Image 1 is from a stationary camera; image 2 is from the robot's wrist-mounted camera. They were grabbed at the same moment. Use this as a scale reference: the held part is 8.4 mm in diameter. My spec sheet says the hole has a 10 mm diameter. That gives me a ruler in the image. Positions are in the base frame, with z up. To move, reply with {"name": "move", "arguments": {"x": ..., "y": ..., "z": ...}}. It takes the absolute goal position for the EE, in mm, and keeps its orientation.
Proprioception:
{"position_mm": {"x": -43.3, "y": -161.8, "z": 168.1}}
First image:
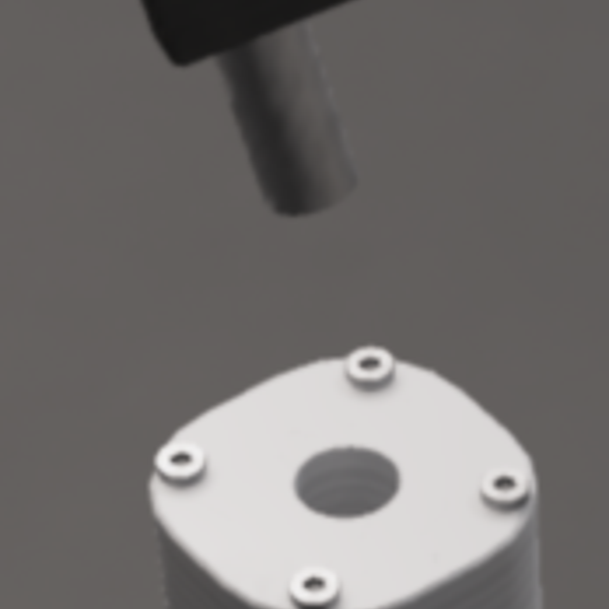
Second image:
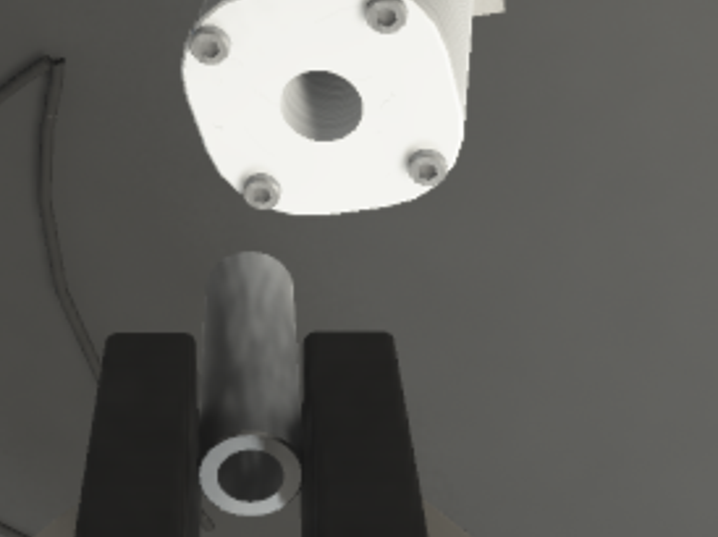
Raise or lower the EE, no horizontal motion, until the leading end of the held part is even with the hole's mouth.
{"name": "move", "arguments": {"x": -43.3, "y": -161.8, "z": 131.1}}
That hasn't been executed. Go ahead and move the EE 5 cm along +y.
{"name": "move", "arguments": {"x": -43.3, "y": -111.8, "z": 168.1}}
